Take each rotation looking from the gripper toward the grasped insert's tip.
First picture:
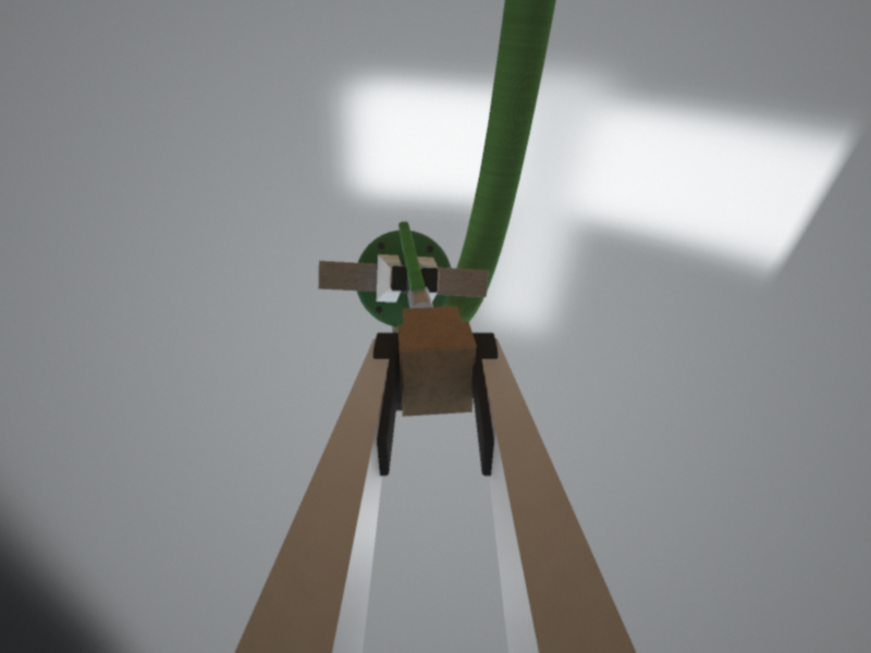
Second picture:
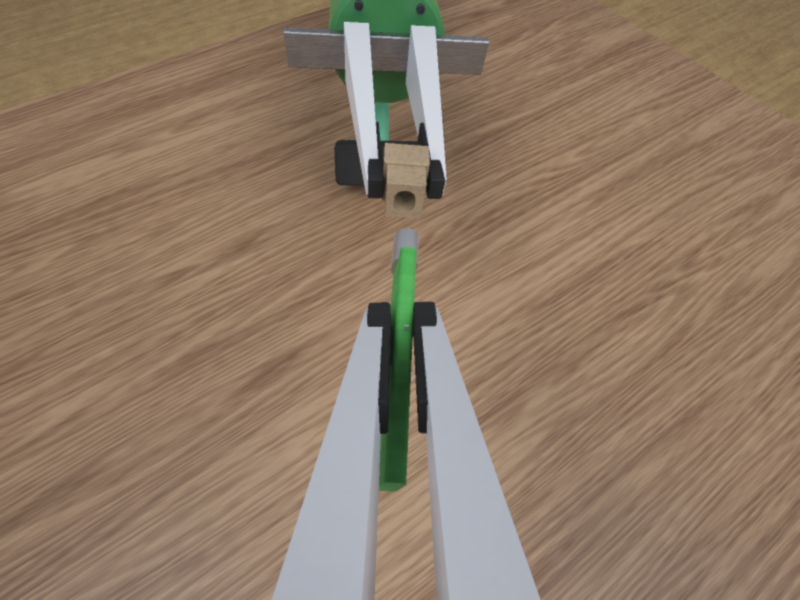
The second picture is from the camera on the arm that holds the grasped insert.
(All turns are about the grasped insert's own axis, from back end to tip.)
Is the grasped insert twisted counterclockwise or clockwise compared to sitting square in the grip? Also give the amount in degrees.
clockwise, 12°

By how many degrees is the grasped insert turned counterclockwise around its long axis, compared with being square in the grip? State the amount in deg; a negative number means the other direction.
-12
